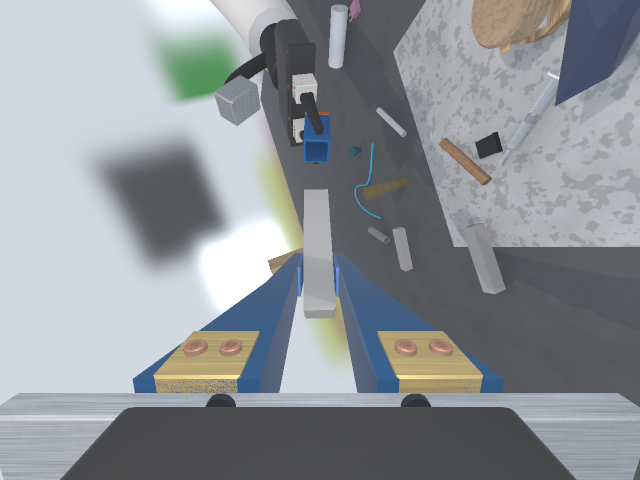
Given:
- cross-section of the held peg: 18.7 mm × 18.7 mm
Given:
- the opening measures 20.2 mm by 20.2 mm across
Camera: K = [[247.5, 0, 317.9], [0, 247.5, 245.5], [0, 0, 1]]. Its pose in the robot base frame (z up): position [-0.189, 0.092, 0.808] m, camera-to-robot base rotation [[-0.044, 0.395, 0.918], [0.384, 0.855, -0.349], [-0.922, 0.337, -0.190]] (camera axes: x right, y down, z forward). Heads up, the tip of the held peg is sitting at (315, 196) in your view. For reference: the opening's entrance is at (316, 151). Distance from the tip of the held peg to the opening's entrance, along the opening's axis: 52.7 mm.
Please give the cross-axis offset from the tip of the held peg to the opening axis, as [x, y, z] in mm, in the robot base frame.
[-3.8, -0.5, -0.5]
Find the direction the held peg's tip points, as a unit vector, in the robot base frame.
[0.16, -0.92, -0.36]
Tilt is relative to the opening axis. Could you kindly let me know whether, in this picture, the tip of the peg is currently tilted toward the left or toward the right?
The tip is tilted toward the left.
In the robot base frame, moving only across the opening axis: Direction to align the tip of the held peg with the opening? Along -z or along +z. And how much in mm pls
0.5 mm -z
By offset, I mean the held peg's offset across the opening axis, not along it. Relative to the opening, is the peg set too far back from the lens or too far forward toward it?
Too far back from the lens, 3.9 mm.
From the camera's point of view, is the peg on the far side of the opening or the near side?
The far side
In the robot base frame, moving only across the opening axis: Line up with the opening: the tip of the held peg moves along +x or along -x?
-x
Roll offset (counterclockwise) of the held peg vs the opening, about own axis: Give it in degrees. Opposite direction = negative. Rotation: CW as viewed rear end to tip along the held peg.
2
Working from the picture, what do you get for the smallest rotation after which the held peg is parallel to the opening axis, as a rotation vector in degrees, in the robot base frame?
[2, 0, 1]
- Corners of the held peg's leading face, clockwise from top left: (305, 189), (326, 189), (325, 203), (306, 203)
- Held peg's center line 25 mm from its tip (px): (316, 221)
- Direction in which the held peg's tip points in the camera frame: [-0.03, -0.84, 0.54]
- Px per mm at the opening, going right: 1.1
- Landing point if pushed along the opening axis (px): (316, 155)
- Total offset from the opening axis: 3.9 mm
